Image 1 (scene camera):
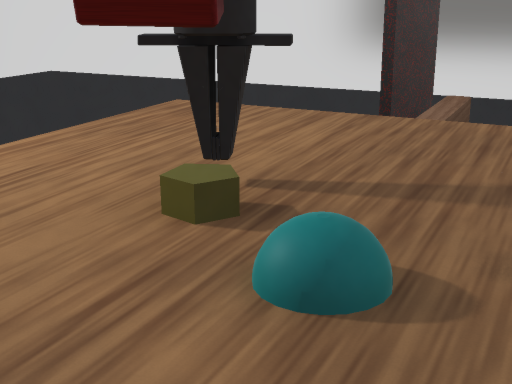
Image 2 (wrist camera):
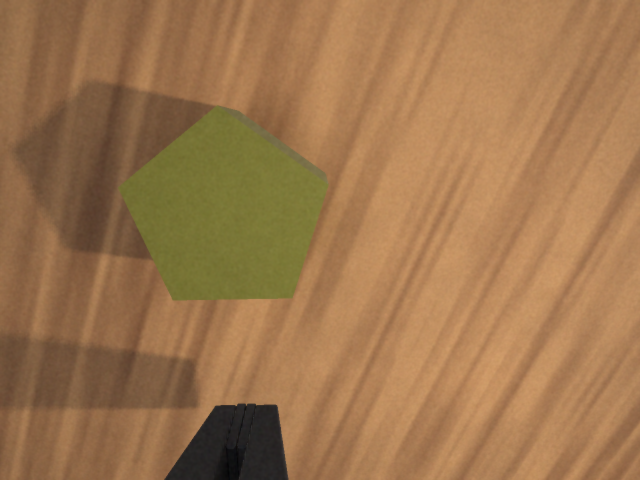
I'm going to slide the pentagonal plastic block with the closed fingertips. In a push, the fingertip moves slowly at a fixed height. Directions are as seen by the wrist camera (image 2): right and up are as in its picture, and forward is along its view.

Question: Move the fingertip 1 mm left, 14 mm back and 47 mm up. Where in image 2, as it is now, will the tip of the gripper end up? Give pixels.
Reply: [234, 251]

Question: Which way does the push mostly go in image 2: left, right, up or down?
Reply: up

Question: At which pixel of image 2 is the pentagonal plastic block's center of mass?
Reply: [236, 208]

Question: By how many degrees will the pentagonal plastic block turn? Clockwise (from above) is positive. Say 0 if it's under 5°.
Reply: 0
